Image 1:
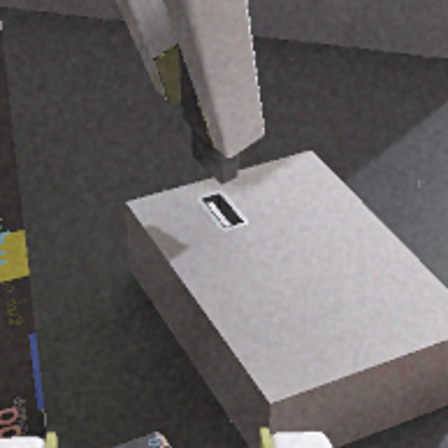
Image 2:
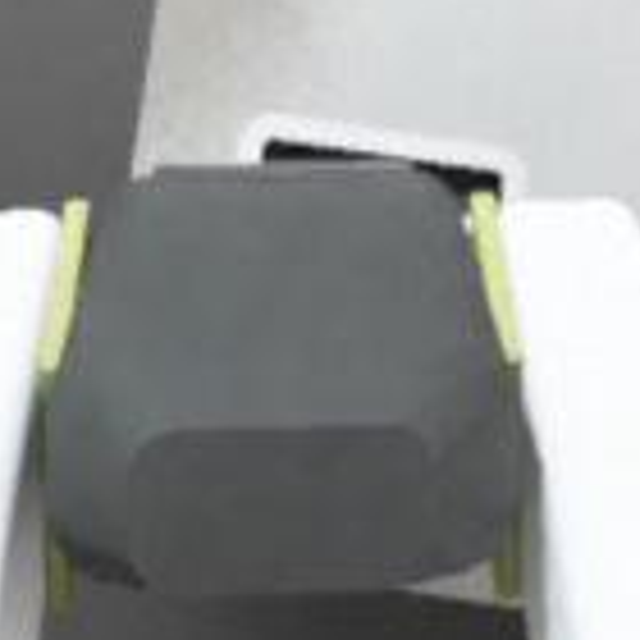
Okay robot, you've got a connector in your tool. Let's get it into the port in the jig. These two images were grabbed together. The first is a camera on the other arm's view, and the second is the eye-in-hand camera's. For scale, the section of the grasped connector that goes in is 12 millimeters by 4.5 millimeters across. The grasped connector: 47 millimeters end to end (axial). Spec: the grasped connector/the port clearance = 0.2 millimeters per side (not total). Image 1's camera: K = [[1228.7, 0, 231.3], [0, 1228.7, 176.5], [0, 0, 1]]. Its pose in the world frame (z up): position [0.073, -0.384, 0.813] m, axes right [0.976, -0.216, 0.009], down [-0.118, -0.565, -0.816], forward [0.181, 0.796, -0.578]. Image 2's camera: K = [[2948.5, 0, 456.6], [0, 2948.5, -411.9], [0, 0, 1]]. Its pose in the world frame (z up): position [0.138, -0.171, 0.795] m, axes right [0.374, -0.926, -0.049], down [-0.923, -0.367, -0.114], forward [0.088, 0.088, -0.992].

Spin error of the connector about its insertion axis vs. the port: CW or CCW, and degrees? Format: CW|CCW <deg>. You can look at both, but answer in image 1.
CCW 8

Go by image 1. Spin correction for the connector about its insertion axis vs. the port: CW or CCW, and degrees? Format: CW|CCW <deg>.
CW 8

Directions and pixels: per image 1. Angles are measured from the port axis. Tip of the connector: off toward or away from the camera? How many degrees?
Away, 9°

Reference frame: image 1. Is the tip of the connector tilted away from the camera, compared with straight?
Yes

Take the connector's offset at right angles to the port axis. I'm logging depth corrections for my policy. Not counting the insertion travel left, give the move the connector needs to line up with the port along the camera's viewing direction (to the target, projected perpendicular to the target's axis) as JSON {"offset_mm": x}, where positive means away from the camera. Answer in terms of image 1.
{"offset_mm": -3}

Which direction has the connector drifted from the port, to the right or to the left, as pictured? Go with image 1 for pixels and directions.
It has drifted to the left.

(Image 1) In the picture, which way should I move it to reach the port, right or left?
right

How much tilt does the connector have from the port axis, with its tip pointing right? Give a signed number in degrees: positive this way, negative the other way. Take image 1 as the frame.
2
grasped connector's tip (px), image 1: (214, 166)
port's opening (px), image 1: (222, 210)
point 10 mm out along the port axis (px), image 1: (222, 174)
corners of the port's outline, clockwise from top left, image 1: (201, 198), (220, 193), (244, 222), (224, 228)
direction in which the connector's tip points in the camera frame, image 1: [0.02, 0.72, 0.69]
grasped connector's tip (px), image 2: (281, 209)
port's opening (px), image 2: (377, 201)
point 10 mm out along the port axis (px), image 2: (361, 221)
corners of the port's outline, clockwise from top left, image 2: (263, 135), (505, 170), (492, 268), (249, 232)
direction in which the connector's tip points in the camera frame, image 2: [-0.06, 0.01, 1.00]
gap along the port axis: 10 mm
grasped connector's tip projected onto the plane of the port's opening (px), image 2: (302, 191)
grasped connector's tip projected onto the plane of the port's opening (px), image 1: (214, 201)

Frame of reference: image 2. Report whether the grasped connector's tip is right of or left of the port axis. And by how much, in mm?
left, 4 mm

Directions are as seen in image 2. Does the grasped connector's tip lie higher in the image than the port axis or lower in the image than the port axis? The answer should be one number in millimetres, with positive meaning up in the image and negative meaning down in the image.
1
